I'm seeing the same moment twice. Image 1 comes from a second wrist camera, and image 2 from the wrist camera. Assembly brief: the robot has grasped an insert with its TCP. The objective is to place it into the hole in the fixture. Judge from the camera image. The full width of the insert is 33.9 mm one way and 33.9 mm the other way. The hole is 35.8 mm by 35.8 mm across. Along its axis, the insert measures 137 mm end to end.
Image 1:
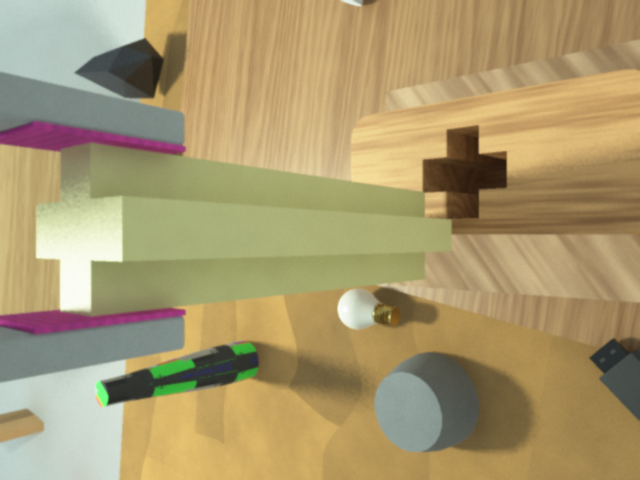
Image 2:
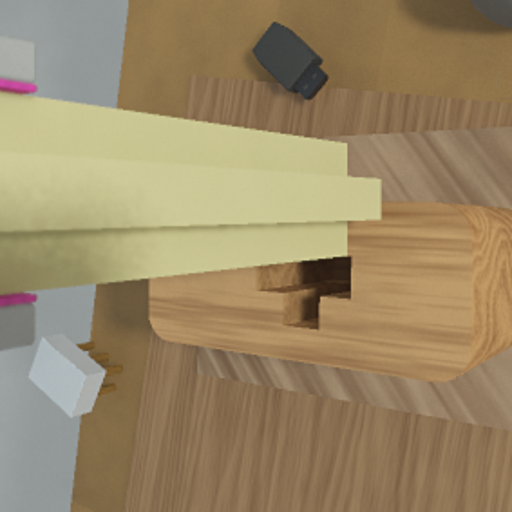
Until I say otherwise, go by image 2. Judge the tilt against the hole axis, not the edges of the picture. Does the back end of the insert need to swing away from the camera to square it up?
No
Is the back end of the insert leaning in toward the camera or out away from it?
away
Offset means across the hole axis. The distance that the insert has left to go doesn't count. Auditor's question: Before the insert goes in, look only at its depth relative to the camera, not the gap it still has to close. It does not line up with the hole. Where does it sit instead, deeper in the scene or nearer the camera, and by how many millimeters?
Nearer the camera, 17.3 mm
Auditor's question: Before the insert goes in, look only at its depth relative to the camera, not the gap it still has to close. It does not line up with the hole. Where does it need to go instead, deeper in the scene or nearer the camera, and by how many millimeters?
Deeper in the scene, 17.3 mm
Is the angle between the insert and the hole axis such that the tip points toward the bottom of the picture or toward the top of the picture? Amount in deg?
up, 1°
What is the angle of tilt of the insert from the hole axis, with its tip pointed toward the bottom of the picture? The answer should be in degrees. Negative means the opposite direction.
-1
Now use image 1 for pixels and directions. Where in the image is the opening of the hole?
(462, 173)
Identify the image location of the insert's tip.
(411, 235)
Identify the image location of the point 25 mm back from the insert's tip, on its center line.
(377, 235)
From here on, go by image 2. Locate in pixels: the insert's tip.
(329, 199)
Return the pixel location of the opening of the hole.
(301, 274)
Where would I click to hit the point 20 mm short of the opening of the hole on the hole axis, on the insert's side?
(270, 277)
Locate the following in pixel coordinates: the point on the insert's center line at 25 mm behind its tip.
(285, 198)
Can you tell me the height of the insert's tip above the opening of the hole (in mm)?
11.9 mm
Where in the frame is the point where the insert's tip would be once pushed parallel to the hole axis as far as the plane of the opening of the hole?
(346, 200)
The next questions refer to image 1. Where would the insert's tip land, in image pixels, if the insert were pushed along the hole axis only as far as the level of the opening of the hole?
(427, 235)
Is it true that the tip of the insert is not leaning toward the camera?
Yes
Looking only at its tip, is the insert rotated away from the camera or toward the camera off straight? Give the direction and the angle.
Away from the camera, 2°
